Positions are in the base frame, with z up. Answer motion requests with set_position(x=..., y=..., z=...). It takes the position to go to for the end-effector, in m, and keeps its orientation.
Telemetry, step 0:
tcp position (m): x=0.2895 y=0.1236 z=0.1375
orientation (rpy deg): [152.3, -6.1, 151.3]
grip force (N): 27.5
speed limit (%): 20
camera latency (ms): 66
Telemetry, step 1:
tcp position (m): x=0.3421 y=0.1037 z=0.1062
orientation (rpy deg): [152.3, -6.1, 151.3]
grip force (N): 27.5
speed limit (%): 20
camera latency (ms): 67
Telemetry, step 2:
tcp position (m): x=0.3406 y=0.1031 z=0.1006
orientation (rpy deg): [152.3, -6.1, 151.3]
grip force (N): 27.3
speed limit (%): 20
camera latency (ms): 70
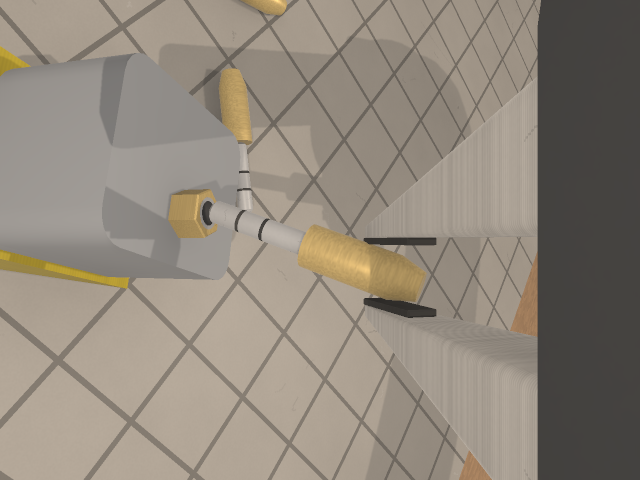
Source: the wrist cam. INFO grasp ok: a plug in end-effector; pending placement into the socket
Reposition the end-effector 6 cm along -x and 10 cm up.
set_position(x=0.2806, y=0.1031, z=0.2006)
